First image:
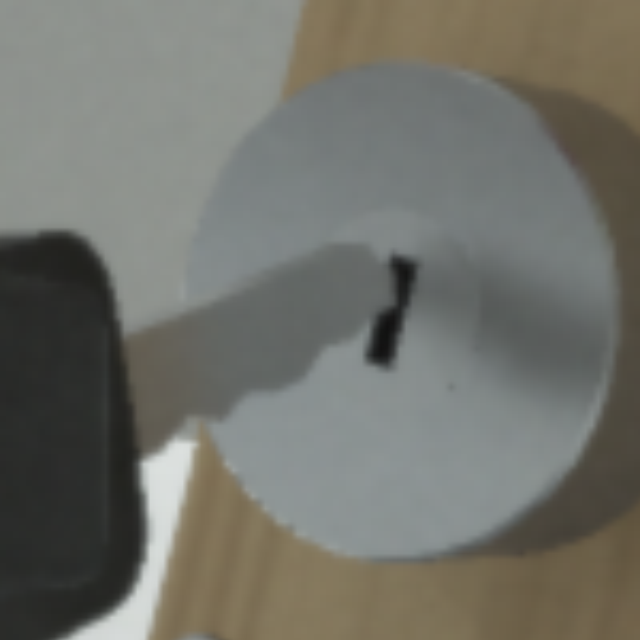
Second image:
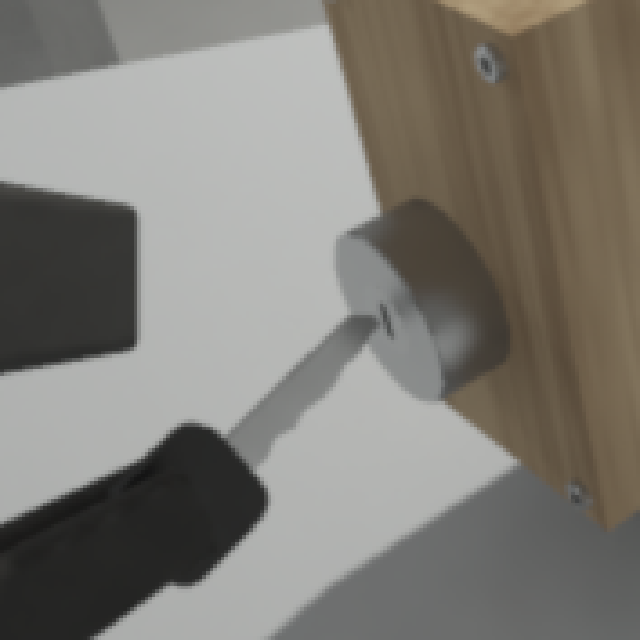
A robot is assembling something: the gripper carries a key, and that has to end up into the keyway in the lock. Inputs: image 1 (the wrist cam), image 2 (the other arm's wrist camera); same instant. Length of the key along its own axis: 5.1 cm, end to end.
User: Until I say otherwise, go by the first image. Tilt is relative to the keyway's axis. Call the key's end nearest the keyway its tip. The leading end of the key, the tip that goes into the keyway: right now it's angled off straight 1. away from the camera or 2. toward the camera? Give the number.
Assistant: 1
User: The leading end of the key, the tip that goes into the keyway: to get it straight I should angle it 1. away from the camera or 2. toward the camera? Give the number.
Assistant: 2
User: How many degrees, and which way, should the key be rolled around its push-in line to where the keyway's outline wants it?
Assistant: 16° clockwise.
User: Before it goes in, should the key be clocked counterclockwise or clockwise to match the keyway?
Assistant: clockwise
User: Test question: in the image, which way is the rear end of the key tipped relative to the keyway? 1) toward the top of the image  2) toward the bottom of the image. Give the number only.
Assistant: 2
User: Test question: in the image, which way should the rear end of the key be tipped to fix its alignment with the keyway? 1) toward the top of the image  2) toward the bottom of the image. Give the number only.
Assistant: 1
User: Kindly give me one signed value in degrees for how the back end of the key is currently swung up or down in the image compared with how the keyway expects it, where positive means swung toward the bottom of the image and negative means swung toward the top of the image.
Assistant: +14°
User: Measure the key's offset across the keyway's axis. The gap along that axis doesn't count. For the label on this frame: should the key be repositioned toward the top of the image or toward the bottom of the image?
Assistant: Bottom
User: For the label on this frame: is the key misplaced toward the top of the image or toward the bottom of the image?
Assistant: Top
